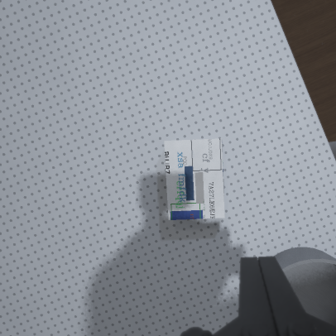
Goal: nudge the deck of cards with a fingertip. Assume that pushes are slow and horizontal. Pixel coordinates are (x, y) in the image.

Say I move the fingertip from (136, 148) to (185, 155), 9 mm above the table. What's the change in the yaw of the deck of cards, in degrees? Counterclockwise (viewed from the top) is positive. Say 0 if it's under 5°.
-21
